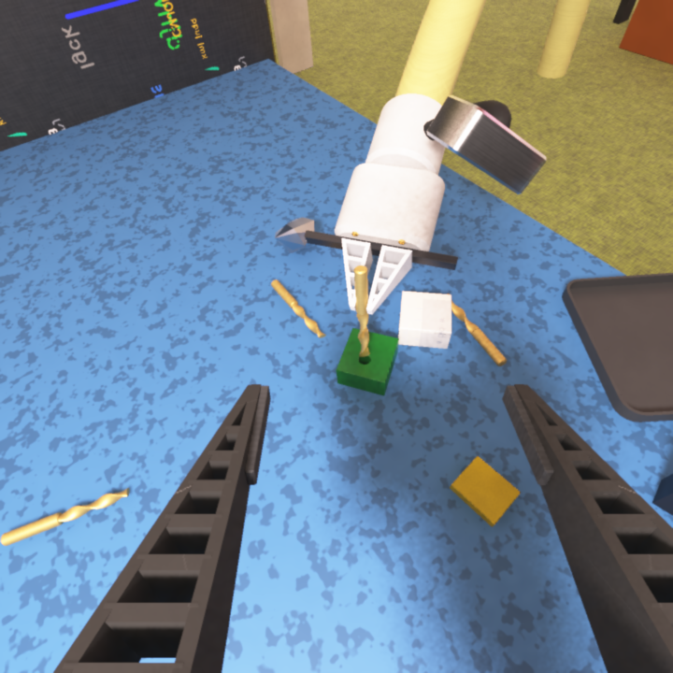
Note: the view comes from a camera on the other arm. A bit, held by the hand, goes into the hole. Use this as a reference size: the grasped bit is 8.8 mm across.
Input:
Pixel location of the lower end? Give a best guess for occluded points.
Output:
(364, 354)
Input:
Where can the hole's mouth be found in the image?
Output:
(364, 359)
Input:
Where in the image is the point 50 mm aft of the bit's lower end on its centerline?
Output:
(362, 307)
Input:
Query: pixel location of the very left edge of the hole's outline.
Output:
(358, 359)
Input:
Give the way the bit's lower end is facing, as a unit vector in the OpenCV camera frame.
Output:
[0.08, 0.69, 0.72]
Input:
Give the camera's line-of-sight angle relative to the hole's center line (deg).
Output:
32.7°
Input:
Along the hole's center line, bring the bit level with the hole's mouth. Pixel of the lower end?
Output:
(364, 359)
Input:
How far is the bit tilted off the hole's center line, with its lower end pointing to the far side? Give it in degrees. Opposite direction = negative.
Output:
-8.2
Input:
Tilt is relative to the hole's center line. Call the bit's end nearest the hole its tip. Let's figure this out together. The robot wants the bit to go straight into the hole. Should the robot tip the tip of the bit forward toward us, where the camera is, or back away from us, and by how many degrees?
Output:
Back away from us, 8.2 degrees.
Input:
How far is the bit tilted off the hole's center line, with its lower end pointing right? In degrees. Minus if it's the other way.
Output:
1.3
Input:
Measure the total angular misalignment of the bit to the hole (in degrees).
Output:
8.3°
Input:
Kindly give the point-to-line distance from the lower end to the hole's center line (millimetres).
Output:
0.2 mm
